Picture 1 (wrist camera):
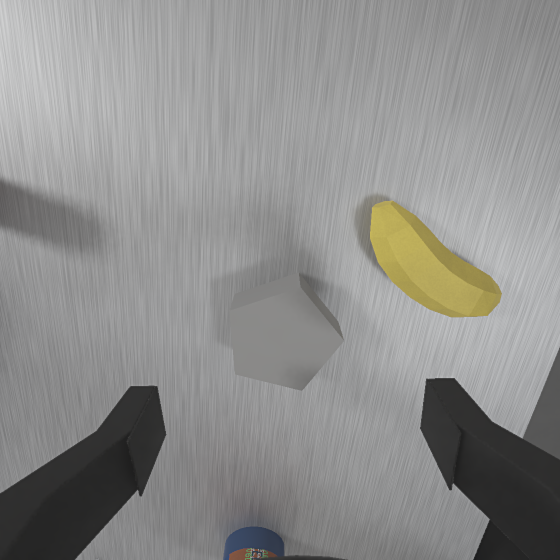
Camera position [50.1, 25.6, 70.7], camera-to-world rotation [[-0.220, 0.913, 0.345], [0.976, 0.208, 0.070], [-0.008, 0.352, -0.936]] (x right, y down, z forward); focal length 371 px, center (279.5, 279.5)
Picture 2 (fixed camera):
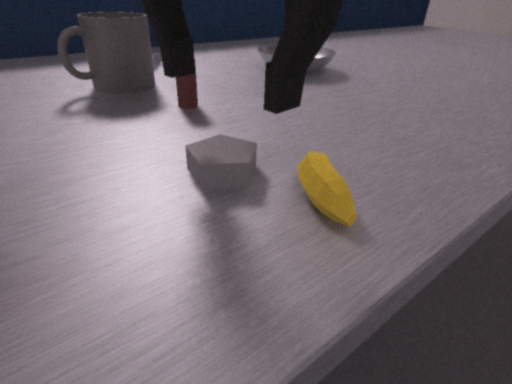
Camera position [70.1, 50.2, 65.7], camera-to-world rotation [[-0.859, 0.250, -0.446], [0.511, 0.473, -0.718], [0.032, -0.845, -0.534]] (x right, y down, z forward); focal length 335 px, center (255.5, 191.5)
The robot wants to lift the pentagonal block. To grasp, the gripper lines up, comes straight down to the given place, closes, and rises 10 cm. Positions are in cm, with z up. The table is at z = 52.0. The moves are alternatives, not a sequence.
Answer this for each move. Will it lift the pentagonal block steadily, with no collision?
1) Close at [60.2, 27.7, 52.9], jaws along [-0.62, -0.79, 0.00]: Yes.
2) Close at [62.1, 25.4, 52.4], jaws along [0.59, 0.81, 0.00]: No.
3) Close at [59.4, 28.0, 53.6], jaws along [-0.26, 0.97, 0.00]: Yes.
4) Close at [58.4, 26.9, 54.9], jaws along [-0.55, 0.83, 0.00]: No.
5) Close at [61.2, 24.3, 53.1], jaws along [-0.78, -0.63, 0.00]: No.
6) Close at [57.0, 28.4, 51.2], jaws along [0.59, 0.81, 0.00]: No.
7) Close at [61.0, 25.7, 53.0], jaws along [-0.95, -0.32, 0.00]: Yes.
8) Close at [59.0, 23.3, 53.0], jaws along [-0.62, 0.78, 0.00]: No.
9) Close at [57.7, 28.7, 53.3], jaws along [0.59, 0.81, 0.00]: Yes.
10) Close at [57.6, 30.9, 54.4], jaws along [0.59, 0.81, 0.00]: No.
